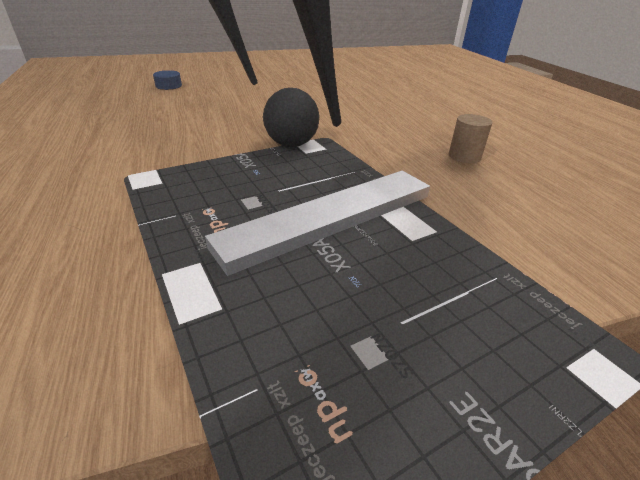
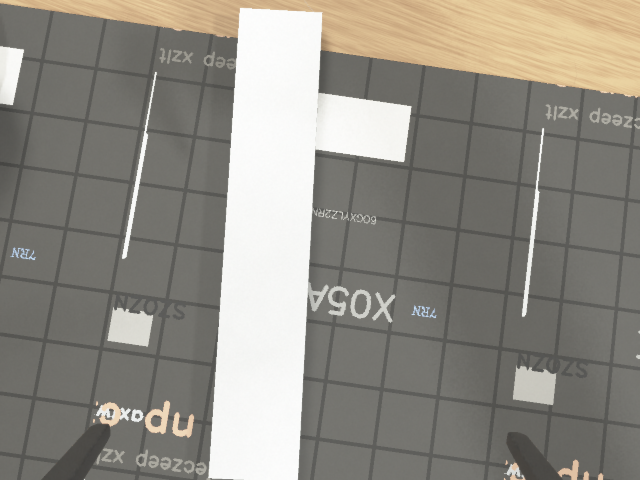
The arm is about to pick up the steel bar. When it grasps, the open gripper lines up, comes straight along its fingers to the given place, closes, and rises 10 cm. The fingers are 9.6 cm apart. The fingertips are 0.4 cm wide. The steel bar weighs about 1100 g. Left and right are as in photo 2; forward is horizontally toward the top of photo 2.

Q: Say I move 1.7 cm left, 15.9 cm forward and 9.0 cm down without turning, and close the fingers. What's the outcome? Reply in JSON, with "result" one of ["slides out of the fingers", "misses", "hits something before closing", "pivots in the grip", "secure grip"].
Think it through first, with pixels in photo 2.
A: Open fingertips: (169, 7) and (379, 14)
Their height above the table: 4.0 cm
Way in: clear.
Between the pads: nothing. They close 2.7 cm short of it.
Answer: {"result": "misses"}

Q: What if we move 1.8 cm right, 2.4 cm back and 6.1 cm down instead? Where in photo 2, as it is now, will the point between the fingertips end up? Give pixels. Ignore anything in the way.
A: (359, 445)

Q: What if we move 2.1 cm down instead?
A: (310, 409)

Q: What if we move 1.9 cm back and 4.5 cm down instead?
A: (310, 449)

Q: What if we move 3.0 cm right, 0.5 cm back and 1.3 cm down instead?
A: (420, 437)

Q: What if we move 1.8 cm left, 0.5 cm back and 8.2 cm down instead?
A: (267, 379)

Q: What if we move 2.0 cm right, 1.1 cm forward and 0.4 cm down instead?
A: (387, 385)
